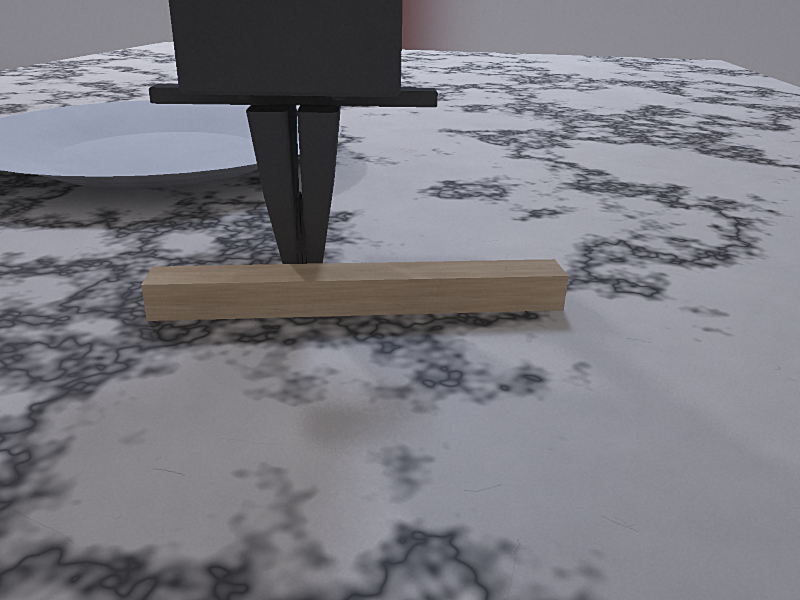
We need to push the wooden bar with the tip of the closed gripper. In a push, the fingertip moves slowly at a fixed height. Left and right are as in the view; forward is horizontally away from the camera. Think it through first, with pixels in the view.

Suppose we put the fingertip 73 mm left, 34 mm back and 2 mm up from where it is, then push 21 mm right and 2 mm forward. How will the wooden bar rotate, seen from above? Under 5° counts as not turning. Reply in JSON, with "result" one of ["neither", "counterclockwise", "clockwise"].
Center of mass: (360, 288)
Path: (100, 291) to (157, 290)
The line of the push goes through the center of mass.
That leaves almost no lever to turn it.
Answer: {"result": "neither"}
